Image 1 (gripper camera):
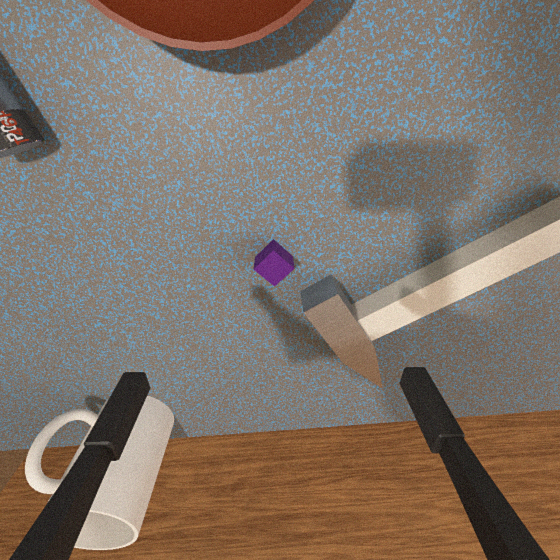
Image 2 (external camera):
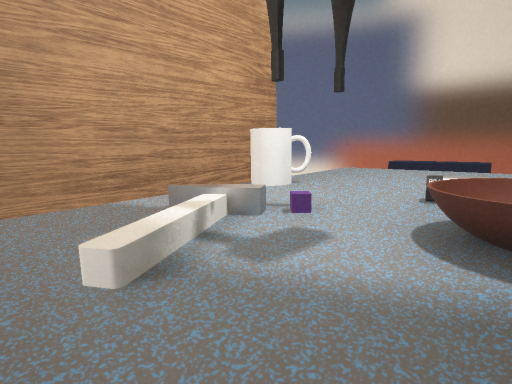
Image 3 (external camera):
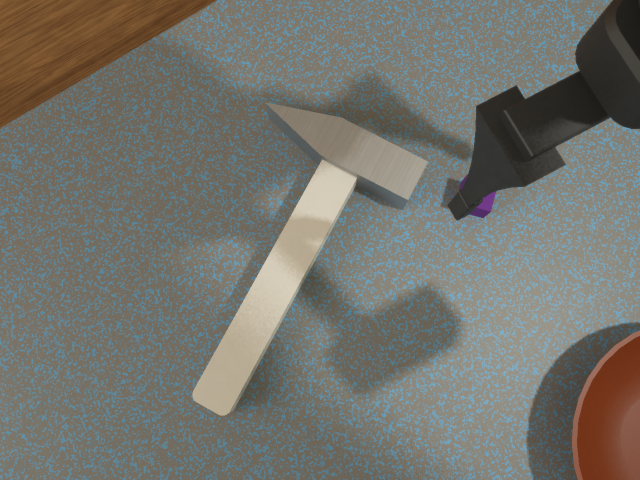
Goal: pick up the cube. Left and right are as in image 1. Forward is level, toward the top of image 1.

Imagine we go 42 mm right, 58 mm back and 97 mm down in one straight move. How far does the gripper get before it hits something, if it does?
All the way
